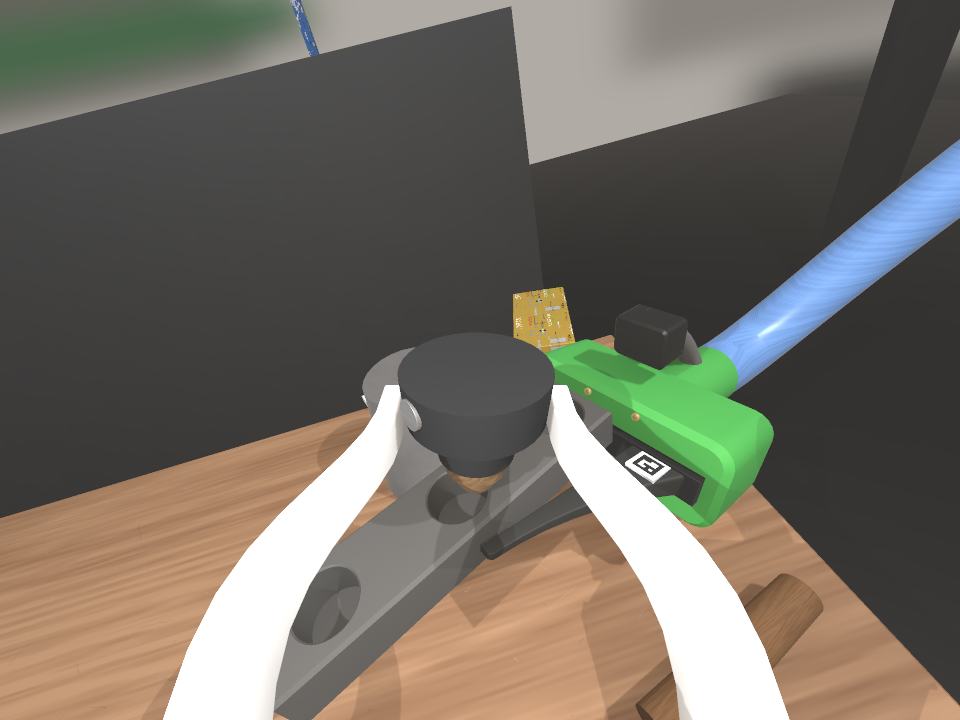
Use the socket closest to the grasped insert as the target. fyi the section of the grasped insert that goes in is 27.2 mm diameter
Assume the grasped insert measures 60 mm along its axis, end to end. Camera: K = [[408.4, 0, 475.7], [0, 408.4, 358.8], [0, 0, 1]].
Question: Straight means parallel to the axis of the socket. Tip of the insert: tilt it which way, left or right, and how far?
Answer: 14° to the right
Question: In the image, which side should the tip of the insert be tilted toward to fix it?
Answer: Right
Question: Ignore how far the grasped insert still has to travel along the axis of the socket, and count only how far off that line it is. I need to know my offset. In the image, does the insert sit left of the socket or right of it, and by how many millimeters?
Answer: Right of it, 10.3 mm
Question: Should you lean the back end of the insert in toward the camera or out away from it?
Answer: toward
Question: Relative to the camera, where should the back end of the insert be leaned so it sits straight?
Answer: Toward the camera
